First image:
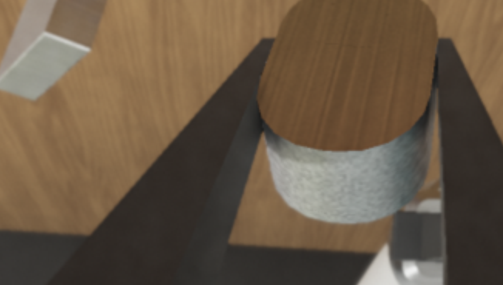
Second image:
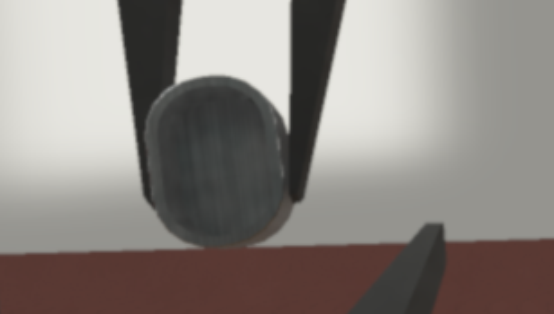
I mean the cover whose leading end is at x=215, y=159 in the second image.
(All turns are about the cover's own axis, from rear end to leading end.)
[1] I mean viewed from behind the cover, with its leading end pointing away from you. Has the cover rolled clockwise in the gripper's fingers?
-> Yes
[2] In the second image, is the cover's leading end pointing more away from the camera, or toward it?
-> Toward
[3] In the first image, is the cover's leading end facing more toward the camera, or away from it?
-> Away
